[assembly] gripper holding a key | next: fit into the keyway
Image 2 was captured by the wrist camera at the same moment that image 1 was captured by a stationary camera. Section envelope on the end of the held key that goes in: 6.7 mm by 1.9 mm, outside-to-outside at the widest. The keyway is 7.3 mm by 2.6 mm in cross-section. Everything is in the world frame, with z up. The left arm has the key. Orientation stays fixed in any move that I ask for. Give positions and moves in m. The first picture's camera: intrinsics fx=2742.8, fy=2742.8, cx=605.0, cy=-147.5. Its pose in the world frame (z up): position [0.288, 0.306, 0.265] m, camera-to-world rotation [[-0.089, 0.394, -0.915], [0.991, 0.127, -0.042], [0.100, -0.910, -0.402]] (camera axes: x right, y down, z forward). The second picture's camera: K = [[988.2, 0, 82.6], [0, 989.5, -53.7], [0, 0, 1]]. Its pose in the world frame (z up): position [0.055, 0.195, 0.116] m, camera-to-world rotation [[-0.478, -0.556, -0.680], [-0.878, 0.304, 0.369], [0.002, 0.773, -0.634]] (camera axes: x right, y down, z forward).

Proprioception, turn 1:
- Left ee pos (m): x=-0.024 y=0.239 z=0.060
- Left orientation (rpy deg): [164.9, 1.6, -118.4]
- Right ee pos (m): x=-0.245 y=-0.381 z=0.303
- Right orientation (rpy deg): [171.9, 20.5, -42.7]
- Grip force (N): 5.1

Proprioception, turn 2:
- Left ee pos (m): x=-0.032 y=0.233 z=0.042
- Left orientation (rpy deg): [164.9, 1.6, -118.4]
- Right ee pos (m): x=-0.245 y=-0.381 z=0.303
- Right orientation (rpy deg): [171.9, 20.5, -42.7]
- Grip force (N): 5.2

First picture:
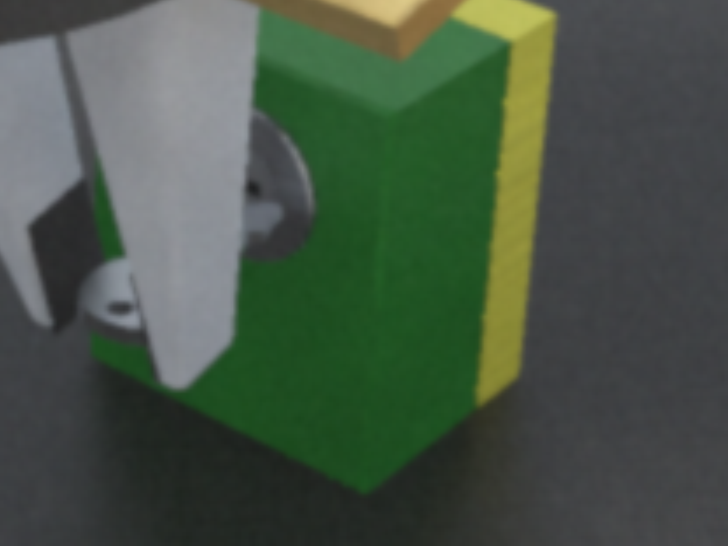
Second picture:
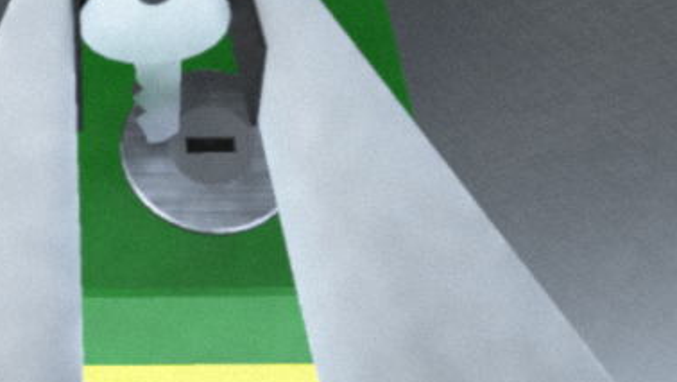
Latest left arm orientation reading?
[164.9, 1.6, -118.4]
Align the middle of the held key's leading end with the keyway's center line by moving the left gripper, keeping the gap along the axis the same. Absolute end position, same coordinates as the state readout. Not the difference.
x=-0.036 y=0.226 z=0.043
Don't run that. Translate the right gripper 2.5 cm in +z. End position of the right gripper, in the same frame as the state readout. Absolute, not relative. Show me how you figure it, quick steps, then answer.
Now at x=-0.245 y=-0.381 z=0.303
Move by x=0.000 y=0.000 z=0.025
x: -0.245 + 0.000 = -0.245
y: -0.381 + 0.000 = -0.381
z: 0.303 + 0.025 = 0.328
=> x=-0.245 y=-0.381 z=0.328
